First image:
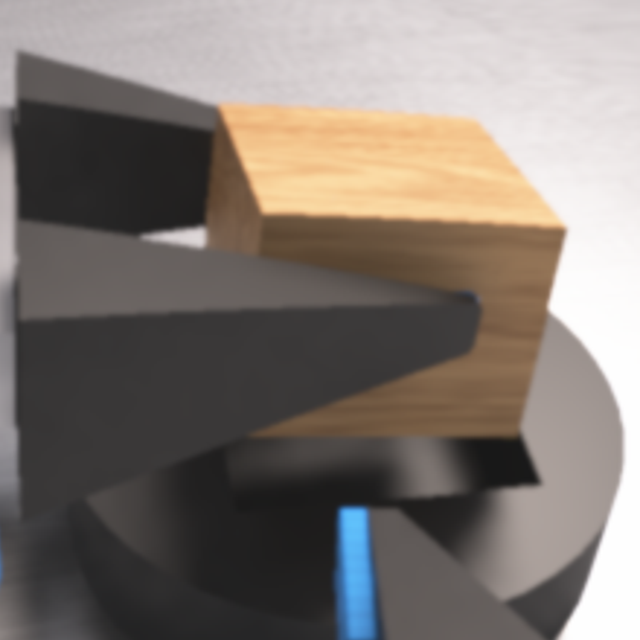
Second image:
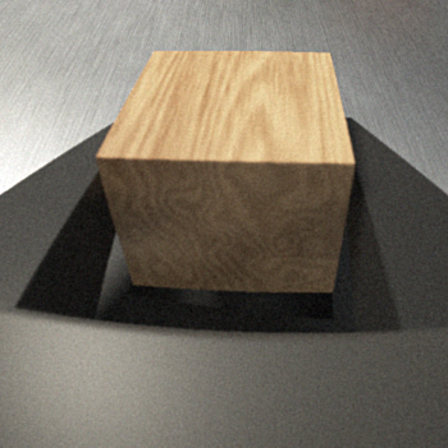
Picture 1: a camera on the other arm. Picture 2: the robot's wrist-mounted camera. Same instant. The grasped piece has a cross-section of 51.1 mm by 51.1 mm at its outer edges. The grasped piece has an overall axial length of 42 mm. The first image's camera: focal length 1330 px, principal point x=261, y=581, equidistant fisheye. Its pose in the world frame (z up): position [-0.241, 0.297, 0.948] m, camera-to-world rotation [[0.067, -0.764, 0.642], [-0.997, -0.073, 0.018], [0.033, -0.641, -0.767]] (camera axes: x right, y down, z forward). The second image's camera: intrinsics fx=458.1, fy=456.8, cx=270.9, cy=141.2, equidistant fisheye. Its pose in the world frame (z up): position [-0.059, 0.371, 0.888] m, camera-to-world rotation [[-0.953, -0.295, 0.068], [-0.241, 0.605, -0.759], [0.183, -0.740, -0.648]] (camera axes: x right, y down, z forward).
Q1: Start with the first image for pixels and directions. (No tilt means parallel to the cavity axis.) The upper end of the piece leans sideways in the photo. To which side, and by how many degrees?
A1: Right, 3°

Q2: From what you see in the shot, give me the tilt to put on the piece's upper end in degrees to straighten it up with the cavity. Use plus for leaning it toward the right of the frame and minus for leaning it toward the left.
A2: -3°

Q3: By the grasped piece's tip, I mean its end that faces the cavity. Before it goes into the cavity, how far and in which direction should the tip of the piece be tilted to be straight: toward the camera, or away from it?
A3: 11° away from the camera
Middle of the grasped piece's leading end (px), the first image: x=350, y=362
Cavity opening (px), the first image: x=361, y=392
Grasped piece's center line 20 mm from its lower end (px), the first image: x=365, y=268
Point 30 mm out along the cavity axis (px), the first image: x=375, y=268
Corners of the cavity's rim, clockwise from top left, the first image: x=197, y=311, x=464, y=295, x=543, y=486, x=236, y=512
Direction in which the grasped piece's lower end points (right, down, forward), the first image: [-0.10, 0.77, 0.63]
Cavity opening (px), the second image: x=239, y=228
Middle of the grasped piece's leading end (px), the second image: x=238, y=220
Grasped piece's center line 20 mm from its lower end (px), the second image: x=235, y=166
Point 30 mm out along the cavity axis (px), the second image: x=254, y=158
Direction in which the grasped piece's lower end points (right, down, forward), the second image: [-0.01, 0.82, 0.58]
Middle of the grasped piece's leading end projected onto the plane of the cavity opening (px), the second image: x=235, y=234
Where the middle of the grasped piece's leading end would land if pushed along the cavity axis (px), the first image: x=347, y=389
